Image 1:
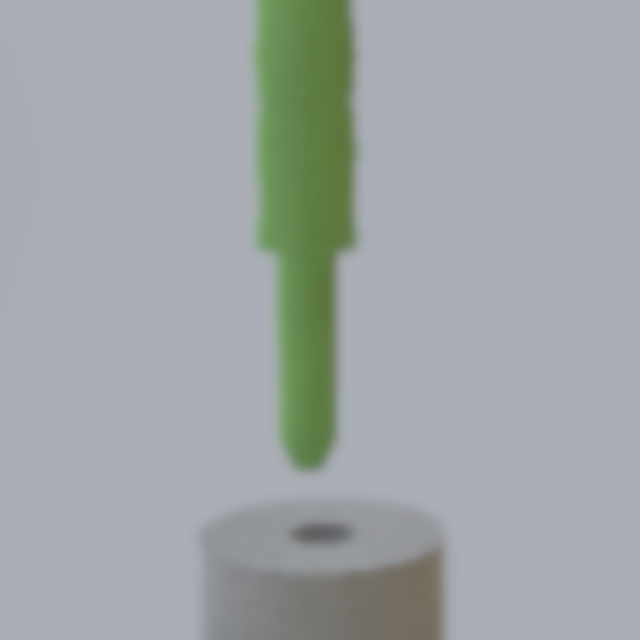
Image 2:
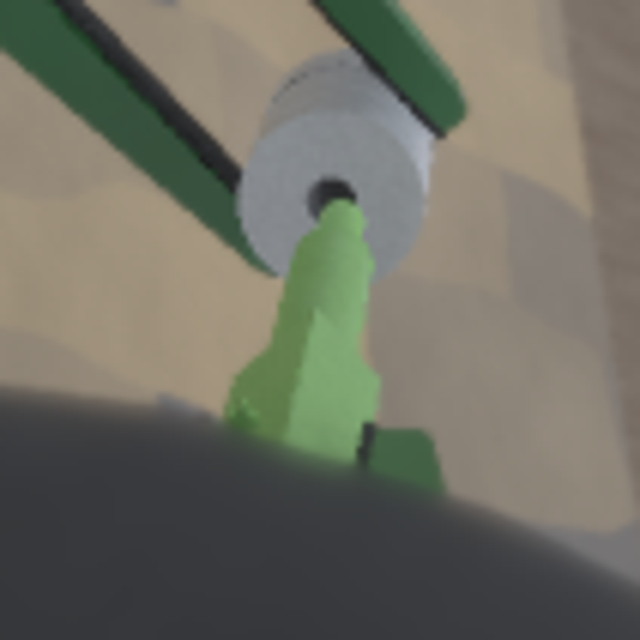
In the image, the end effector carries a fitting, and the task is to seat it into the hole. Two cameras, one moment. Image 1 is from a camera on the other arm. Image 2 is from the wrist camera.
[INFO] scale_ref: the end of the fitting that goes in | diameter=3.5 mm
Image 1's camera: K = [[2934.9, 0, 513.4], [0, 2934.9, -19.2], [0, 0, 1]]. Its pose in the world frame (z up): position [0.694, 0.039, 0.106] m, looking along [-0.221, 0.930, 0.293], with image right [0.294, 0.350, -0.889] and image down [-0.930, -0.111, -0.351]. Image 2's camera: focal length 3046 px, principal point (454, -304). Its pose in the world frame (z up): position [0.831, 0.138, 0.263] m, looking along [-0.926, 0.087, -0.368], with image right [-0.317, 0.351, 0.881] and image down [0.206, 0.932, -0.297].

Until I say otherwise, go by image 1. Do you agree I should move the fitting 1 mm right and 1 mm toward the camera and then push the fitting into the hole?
Yes. It's already straight, so go ahead.
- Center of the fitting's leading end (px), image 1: (308, 468)
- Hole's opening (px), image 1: (322, 533)
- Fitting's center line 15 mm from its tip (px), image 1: (306, 218)
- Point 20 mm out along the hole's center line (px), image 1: (320, 199)
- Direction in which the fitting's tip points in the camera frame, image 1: [0.00, 0.99, 0.12]
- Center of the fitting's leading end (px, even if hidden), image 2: (343, 215)
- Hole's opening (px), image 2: (331, 202)
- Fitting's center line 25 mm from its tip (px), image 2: (321, 314)
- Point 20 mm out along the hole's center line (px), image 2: (313, 276)
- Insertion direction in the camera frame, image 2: [0.02, -0.10, 0.99]
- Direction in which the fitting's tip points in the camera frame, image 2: [0.02, -0.10, 0.99]
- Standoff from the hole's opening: 4 mm
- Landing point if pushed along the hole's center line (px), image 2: (346, 202)
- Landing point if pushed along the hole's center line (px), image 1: (309, 529)
